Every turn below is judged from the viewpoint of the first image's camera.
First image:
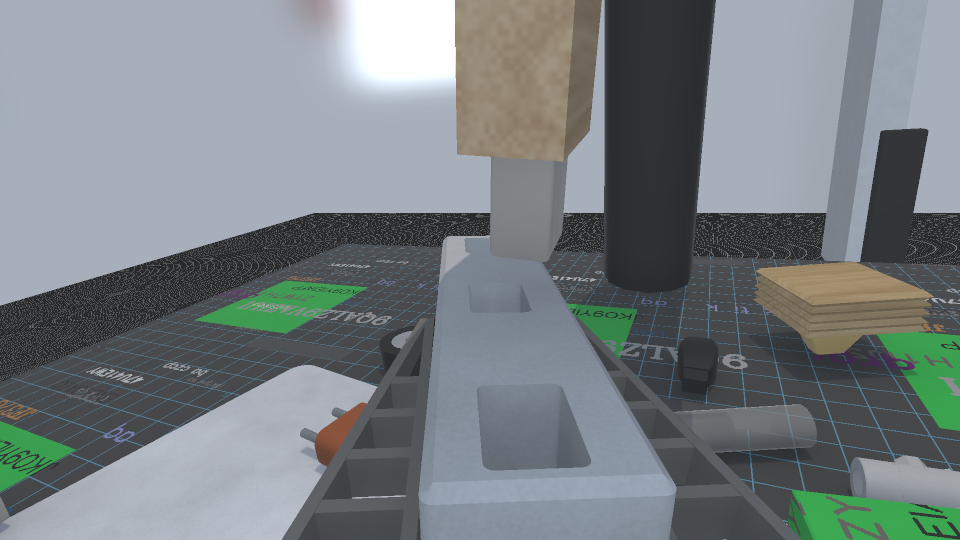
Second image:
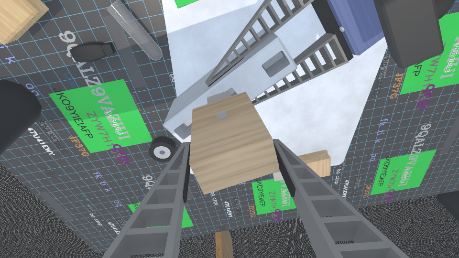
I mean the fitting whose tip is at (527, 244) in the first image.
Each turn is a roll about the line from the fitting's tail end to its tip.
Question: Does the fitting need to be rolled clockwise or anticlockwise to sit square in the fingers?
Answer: Clockwise
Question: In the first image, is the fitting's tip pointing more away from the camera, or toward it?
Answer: Away
